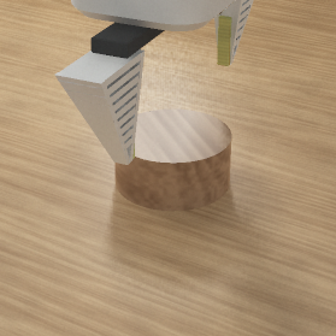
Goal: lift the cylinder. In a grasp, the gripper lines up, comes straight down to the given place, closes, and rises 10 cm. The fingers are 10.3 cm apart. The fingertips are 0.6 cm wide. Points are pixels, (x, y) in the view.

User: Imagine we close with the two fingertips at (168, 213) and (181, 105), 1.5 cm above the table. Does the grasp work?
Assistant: Yes.
